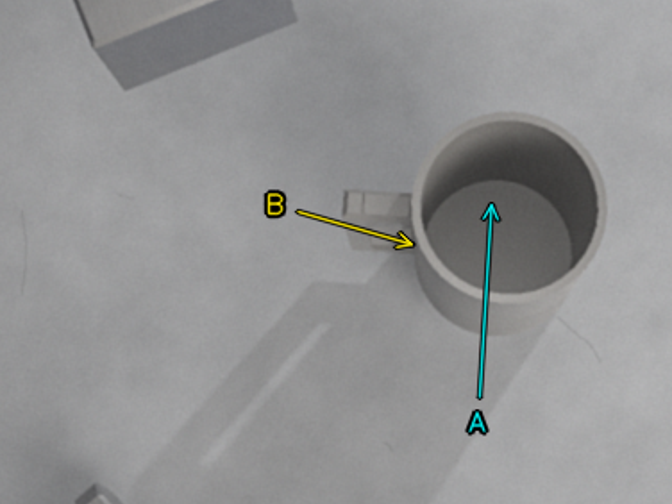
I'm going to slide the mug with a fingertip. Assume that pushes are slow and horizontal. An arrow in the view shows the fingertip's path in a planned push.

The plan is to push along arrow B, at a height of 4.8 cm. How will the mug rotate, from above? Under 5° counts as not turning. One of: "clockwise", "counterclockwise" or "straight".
counterclockwise
